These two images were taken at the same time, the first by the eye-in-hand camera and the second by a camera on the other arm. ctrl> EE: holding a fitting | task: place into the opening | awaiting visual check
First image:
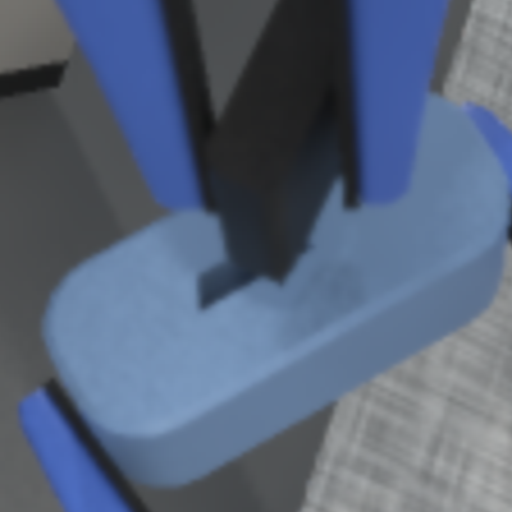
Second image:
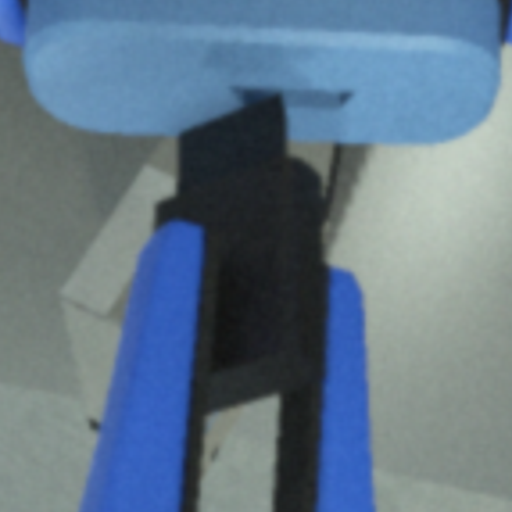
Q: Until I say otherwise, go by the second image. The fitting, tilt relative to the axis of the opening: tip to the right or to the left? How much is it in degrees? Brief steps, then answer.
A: Tip at [238, 119]
20 mm back along its center line: [236, 298]
If it were straight, that would be at [232, 308]
The difference has a component of 4.2 px to the right
At about 11.02 px/mm, that's 4.2 / 11.02 = 0.4 mm
Its rear end leans asin(0.4 / 20) = 1° that way, so its tip points to the left
Answer: 1° left

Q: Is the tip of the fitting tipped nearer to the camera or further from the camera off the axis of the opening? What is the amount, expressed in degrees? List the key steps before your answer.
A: If it were straight, the fitting would be seen about 58° from end-on
It's seen about 53° from end-on
Its rear end leans 58 - 53 = 5° nearer to the camera, so its tip points further from the camera
Answer: 5° further

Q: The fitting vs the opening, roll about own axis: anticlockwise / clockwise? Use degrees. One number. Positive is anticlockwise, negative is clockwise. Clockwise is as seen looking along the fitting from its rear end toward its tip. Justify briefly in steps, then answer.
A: Across its tip, its midline runs from [191, 138] to [287, 100]
Matched to the opening, that would run from [179, 118] to [296, 121]
So it's rolled about 35° anticlockwise
Answer: 35
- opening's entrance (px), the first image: [249, 265]
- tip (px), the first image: [295, 224]
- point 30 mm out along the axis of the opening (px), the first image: [212, 96]
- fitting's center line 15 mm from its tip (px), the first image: [289, 159]
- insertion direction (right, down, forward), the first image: [0.04, 0.22, 0.97]
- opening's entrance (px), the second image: [292, 98]
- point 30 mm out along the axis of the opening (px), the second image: [287, 384]
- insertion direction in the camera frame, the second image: [0.00, -0.93, 0.36]
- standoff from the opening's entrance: 2.7 mm
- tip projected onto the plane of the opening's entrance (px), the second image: [239, 96]
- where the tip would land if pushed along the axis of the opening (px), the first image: [297, 237]

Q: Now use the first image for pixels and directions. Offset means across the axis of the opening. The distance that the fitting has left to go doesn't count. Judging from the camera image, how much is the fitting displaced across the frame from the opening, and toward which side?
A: 4.9 mm toward the right

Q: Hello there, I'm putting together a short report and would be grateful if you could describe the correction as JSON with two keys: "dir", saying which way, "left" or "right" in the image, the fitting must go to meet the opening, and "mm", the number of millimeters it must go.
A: {"dir": "left", "mm": 4.9}
